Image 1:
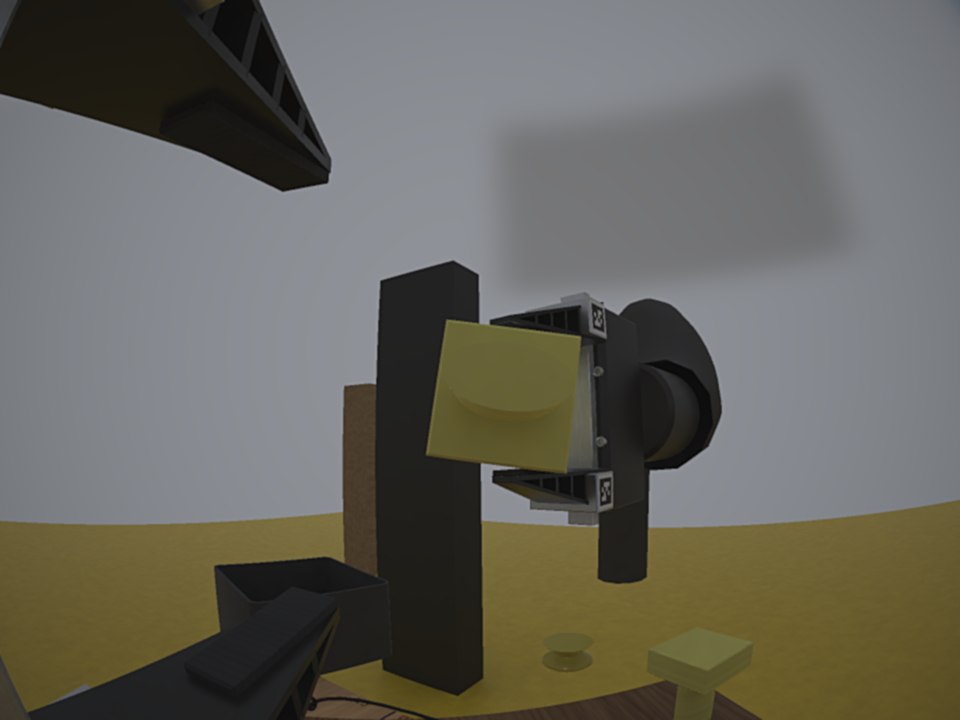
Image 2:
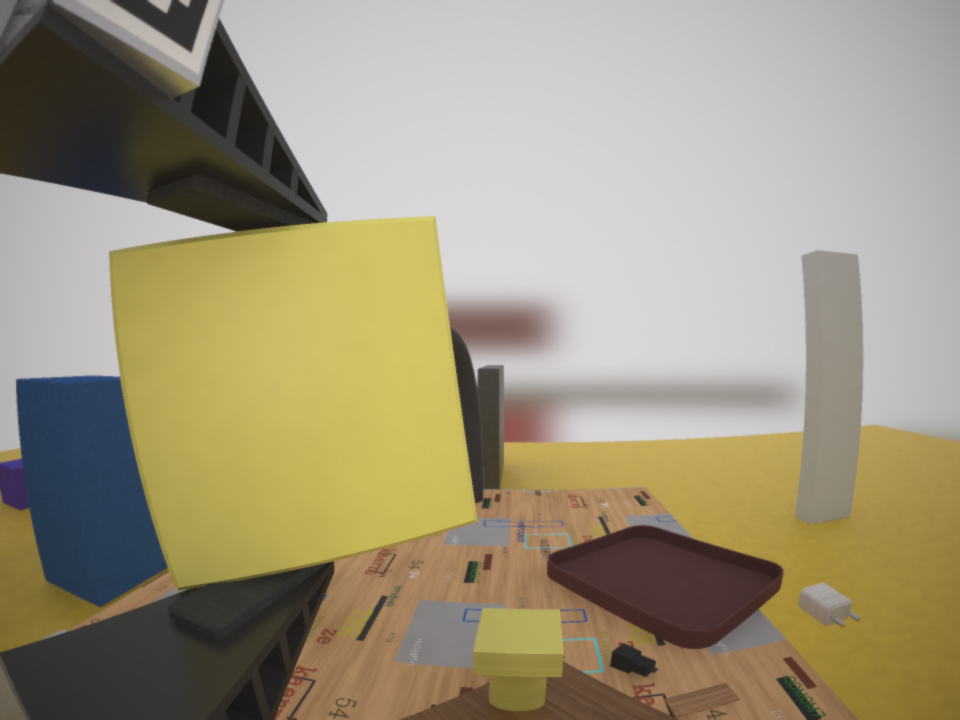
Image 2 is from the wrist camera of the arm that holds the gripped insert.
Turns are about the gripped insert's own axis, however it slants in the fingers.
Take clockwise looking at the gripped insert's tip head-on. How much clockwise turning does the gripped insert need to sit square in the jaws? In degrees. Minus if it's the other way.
-8
